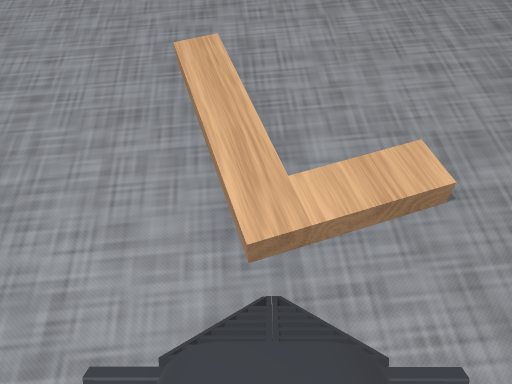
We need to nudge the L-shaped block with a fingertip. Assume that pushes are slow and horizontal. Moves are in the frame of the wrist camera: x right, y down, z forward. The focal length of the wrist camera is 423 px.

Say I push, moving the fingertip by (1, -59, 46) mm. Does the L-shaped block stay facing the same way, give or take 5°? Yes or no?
Yes
